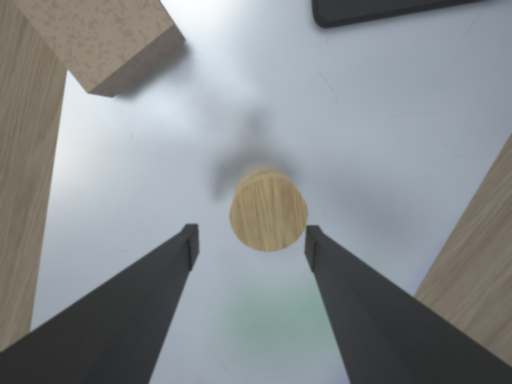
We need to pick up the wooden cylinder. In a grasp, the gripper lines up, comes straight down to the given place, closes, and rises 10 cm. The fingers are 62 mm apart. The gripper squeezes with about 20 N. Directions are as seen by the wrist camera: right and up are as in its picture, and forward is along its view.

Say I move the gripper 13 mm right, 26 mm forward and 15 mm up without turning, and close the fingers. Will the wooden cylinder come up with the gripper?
Yes

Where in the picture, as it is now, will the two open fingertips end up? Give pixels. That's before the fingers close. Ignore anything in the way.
(226, 209) and (316, 210)

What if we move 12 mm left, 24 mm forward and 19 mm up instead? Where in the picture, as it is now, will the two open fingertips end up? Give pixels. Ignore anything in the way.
(189, 204) and (281, 205)

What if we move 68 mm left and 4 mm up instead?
(83, 231) and (189, 232)

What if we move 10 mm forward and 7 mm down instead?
(203, 246) and (301, 247)

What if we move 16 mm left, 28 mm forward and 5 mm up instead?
(185, 223) and (274, 224)

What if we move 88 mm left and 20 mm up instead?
(49, 203) and (155, 204)

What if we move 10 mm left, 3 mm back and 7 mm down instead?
(180, 251) and (288, 252)

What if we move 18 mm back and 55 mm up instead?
(191, 137) and (311, 139)
